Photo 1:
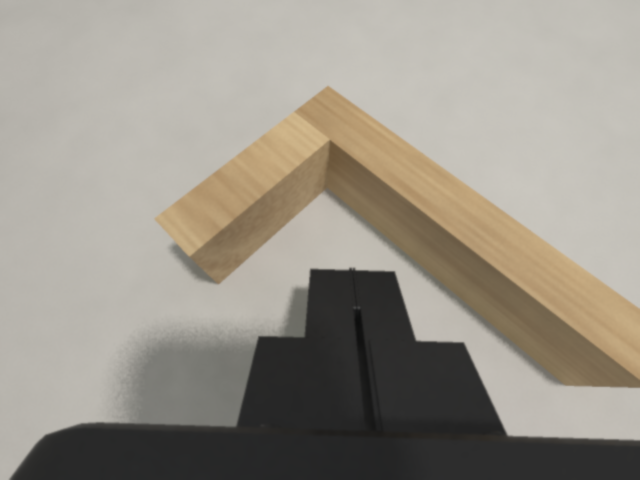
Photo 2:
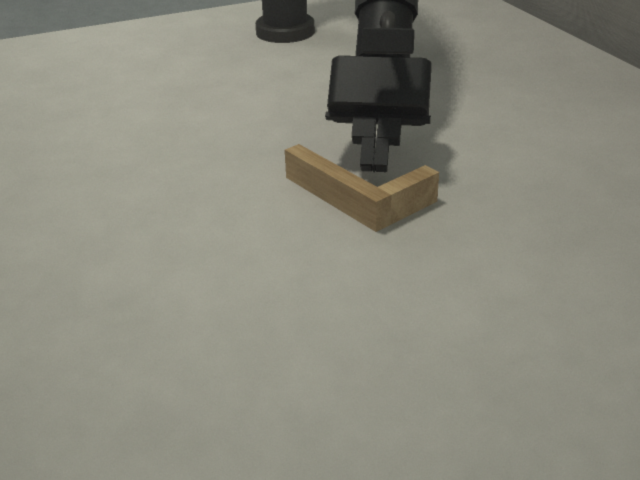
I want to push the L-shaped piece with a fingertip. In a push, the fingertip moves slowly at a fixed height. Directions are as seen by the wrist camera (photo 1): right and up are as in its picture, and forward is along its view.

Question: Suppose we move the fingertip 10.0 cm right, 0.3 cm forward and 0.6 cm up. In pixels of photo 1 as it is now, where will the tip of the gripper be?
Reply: (637, 269)

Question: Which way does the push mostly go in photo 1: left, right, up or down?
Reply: right

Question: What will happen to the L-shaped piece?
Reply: It slides, and turns counterclockwise by about 25° (seen from above).
